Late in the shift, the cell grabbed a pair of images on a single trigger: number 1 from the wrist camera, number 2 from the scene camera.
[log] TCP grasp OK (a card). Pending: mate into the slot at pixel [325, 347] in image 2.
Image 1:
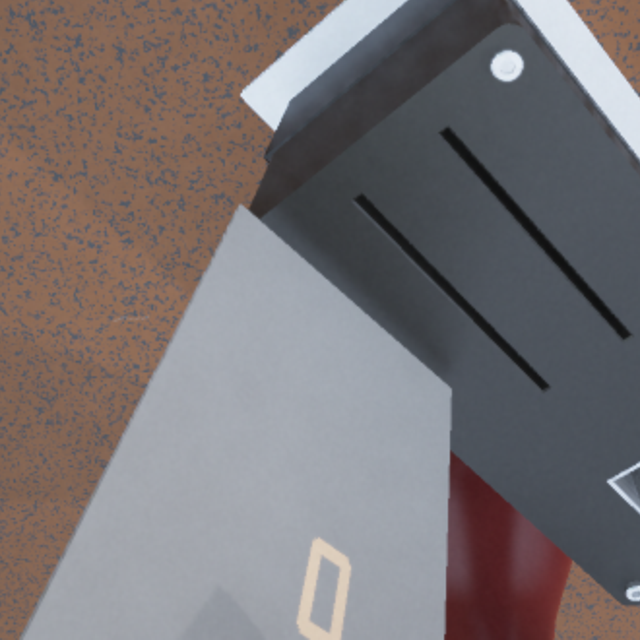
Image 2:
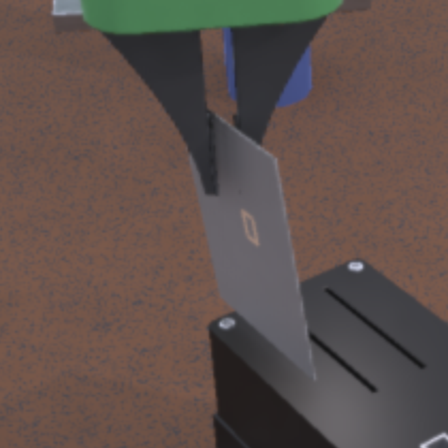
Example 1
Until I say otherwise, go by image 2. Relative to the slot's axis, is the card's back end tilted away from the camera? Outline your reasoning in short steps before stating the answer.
If it were straight, the card would be seen about 53° from end-on
It's seen about 48° from end-on
Its back end leans 53 - 48 = 5° towards the camera, so its tip points away from the camera
Final answer: No

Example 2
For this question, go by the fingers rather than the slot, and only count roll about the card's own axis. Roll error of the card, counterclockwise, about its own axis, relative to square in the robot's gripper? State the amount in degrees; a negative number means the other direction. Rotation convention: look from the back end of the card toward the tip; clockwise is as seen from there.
+29

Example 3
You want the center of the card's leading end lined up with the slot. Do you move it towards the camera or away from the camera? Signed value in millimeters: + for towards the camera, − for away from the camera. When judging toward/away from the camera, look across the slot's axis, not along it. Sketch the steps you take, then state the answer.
Image 2: tip at (266, 337), slot at (325, 347)
Image 1: tip at (352, 303), slot at (458, 300)
Let g be the gap along the axis, d the offset away from image 2's camera, and s the offset to the right in image 2
s ≈ -18.6 mm
In image 2 it looks 4.6 mm out along the axis: 0.79 g + 0.62 d + 0.02 s = 4.6
In image 1 it looks -1.2 mm out along the axis: 0.58 g - 0.82 d - 0.04 s = -1.2
Solving: g = 2.9 mm, d = 4.4 mm
Final answer: +4.4
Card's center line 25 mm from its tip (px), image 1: (328, 416)
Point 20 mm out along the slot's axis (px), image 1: (465, 374)
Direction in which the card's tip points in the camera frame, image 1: [0.07, -0.51, 0.86]
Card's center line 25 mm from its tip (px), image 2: (254, 279)
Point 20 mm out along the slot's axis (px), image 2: (322, 297)
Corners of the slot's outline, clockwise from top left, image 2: (277, 309), (282, 308), (376, 389), (372, 391)
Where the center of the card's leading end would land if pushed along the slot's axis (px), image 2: (267, 344)
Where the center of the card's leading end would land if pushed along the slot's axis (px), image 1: (353, 294)
